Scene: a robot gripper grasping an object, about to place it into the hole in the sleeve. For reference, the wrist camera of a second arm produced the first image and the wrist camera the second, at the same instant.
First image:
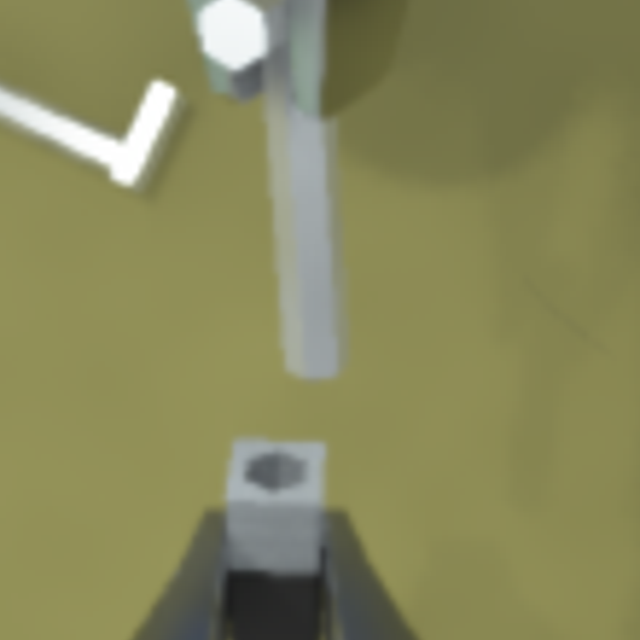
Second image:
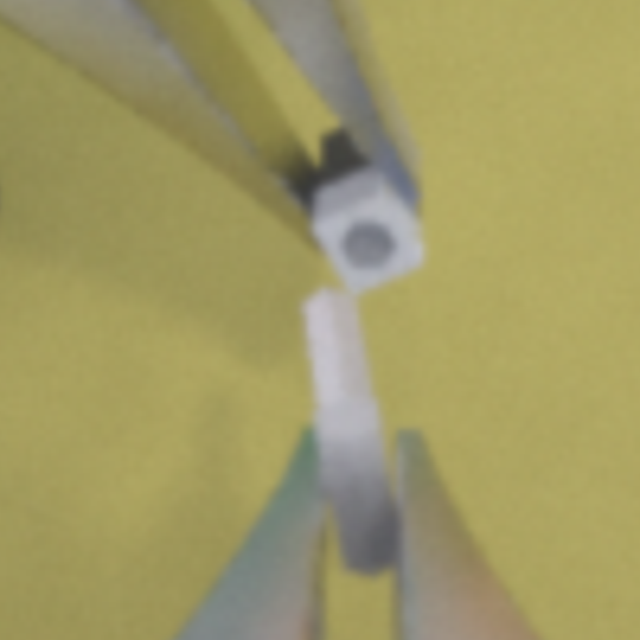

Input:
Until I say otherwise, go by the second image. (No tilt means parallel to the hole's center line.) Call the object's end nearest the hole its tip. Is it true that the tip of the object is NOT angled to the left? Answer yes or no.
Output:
no
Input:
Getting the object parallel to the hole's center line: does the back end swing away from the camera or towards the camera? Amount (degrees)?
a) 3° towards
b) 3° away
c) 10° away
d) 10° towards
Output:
a
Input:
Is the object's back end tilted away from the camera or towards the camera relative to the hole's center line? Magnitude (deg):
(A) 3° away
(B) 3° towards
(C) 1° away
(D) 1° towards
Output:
A
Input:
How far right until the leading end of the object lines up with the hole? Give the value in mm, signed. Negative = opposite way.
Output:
3.6
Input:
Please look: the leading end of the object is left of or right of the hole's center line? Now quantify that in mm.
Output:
Left, 3.6 mm
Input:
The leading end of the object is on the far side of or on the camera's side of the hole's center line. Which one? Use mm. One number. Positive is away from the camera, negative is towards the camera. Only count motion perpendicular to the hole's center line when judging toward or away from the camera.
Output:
1.2
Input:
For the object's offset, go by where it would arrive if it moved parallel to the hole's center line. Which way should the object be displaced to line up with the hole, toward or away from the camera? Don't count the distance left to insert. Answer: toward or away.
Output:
toward
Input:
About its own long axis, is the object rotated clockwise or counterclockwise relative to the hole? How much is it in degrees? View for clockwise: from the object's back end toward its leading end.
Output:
Hard to tell from this view: probably between 30° clockwise and 0°. A closer look or another angle would help.
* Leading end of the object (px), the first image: (317, 368)
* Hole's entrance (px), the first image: (276, 470)
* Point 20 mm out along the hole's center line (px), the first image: (275, 277)
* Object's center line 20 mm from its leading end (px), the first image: (303, 147)
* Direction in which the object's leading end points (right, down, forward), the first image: [0.08, 0.92, 0.38]
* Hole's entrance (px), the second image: (367, 245)
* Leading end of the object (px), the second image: (330, 309)
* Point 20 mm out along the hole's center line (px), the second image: (367, 345)
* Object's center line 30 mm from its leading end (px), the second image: (363, 509)
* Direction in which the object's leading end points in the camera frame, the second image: [-0.09, -0.47, 0.87]
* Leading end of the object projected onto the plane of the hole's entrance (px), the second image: (333, 254)
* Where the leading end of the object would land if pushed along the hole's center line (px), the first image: (316, 477)
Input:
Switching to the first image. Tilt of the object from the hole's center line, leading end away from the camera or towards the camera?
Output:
Towards
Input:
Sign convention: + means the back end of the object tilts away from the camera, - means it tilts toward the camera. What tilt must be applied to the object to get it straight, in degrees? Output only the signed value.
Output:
-6
